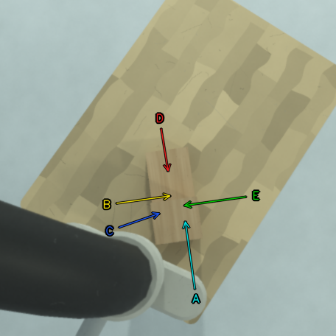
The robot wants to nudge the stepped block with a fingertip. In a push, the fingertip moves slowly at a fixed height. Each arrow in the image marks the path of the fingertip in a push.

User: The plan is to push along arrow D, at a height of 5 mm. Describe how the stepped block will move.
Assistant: It slides along with almost no turn.
